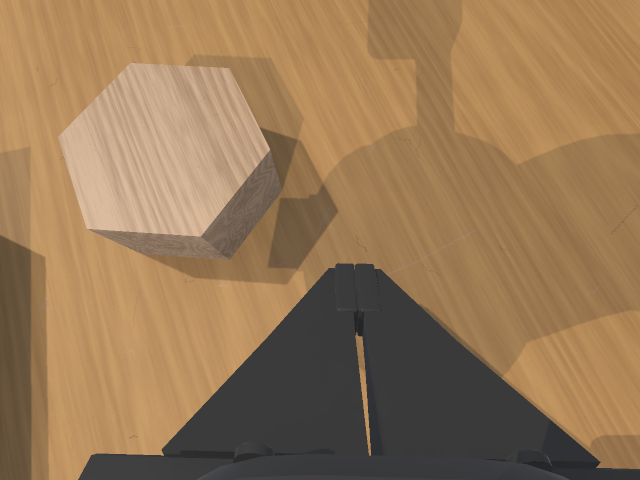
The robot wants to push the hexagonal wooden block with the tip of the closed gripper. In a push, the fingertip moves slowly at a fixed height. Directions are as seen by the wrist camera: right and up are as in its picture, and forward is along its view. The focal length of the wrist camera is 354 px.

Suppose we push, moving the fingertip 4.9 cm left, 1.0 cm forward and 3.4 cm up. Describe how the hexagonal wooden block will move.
It slides along with almost no turn.

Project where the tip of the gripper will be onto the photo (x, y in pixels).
(202, 170)

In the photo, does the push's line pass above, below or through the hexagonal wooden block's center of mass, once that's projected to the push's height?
Through it
